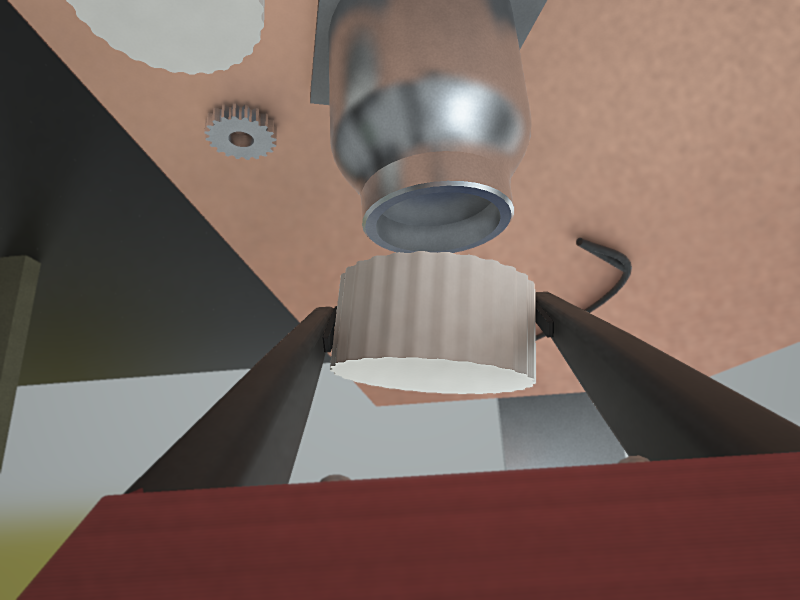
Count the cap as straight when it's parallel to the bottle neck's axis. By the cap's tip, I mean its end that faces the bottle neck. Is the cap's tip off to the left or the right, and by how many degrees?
The right, 8°
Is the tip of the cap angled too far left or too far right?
Too far right
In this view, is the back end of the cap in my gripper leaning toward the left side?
Yes
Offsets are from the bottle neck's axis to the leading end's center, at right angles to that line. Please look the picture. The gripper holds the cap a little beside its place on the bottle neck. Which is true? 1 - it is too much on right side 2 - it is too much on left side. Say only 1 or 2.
2
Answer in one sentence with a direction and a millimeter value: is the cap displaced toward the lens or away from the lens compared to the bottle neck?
It is displaced 14 mm toward the lens.
